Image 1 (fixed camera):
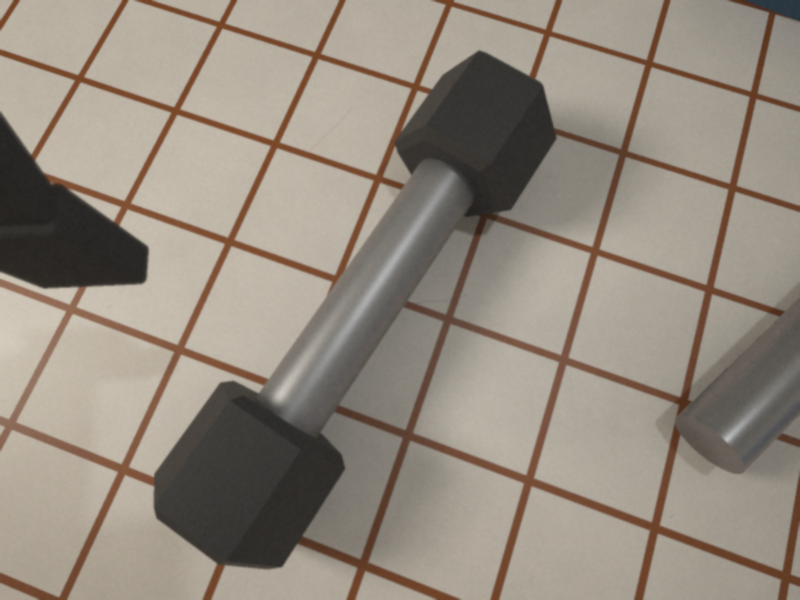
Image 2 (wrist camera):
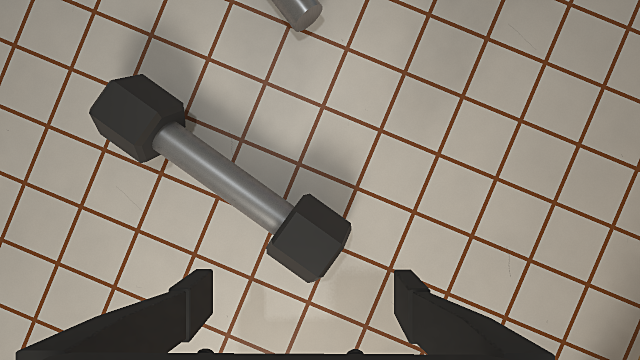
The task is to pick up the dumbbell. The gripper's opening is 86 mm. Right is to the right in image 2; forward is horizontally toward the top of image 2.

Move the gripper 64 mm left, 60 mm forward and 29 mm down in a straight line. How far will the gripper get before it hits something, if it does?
All the way
